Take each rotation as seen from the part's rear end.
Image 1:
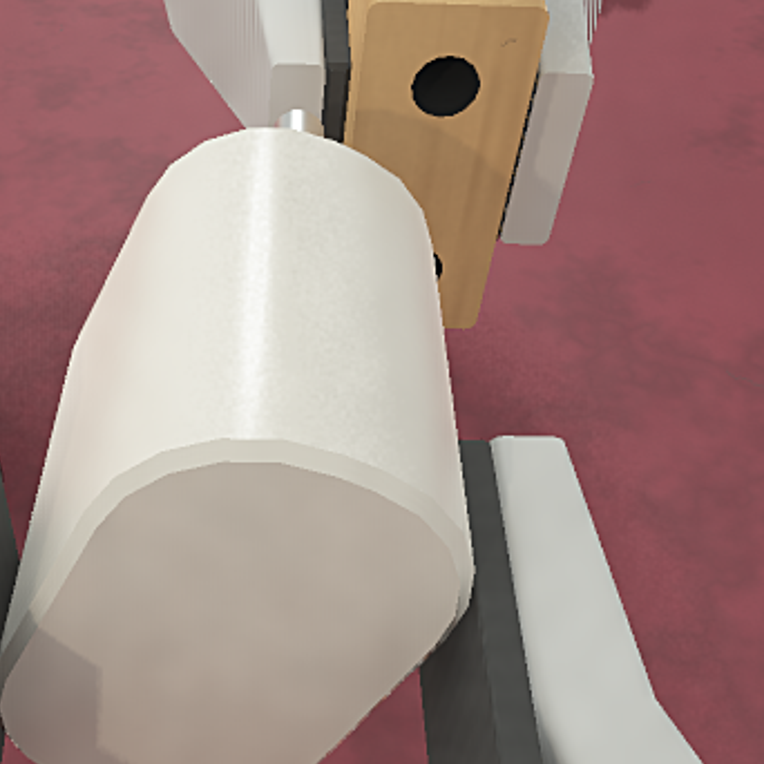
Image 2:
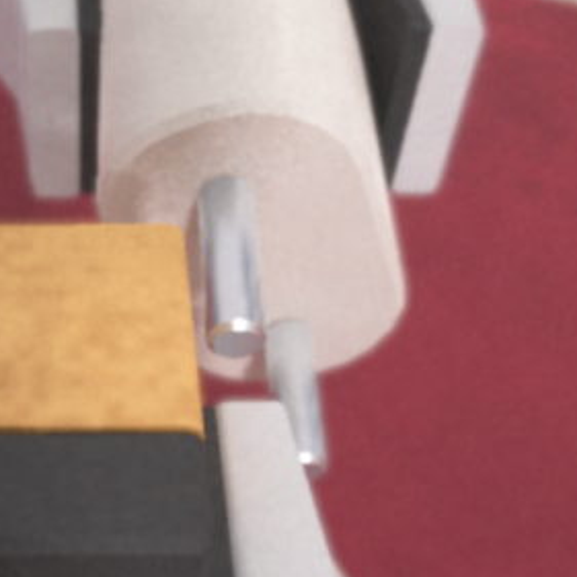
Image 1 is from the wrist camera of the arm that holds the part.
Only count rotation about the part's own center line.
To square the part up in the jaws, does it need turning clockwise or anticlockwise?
anticlockwise
